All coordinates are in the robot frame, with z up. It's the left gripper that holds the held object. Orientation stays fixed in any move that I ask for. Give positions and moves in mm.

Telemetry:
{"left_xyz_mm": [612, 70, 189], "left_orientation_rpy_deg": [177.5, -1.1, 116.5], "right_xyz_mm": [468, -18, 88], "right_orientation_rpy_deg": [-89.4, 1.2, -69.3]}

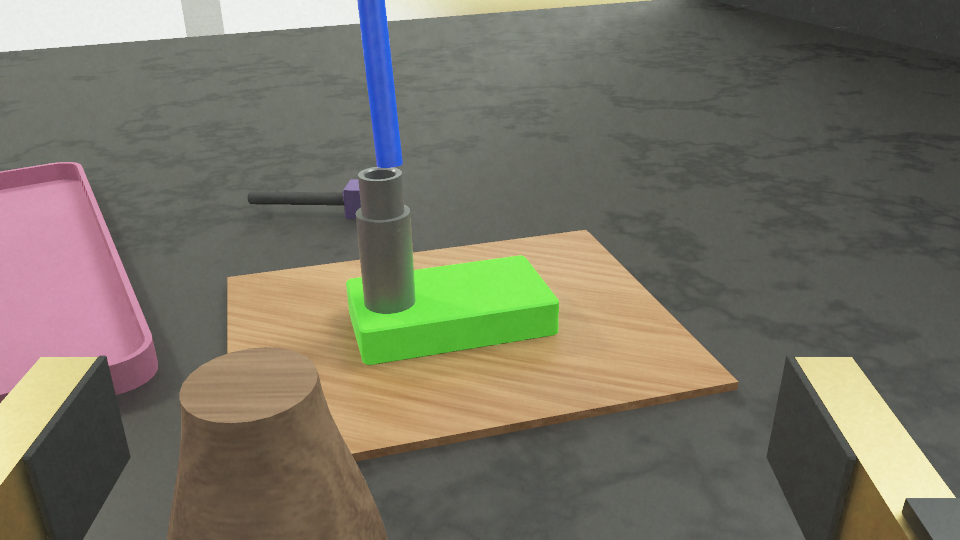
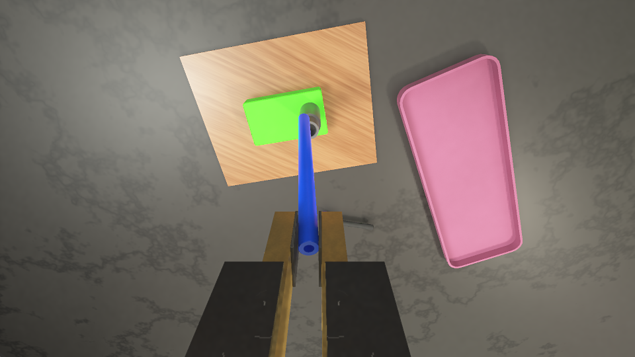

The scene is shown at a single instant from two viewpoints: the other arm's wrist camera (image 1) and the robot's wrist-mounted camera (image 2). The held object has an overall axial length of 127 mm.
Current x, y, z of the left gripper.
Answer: [612, 70, 189]
